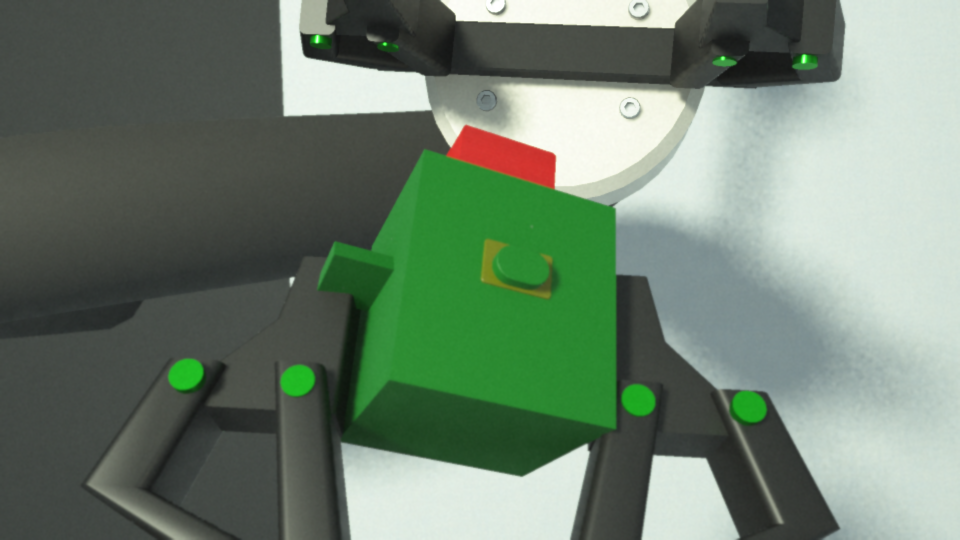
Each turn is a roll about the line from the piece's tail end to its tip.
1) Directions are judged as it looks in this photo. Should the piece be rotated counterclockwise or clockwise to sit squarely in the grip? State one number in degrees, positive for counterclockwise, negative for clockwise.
+19.3

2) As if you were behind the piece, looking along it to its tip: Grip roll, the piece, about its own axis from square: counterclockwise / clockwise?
Clockwise

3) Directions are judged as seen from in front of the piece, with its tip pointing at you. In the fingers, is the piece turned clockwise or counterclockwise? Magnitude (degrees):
Counterclockwise, 19.3°
